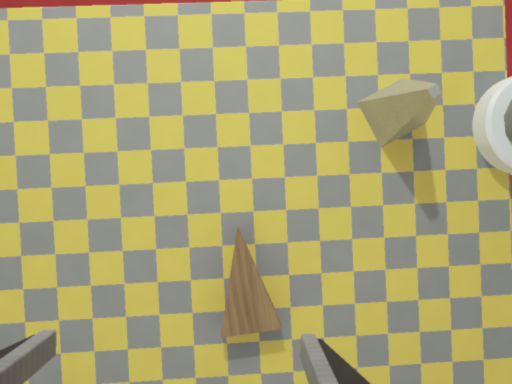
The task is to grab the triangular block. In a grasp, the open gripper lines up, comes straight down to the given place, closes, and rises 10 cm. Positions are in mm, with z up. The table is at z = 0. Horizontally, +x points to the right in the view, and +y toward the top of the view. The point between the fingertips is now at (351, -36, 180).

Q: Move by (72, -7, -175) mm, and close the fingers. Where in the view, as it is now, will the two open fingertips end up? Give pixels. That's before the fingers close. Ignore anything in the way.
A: (246, 260) and (348, 262)

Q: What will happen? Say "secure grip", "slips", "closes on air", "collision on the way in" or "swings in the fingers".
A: collision on the way in
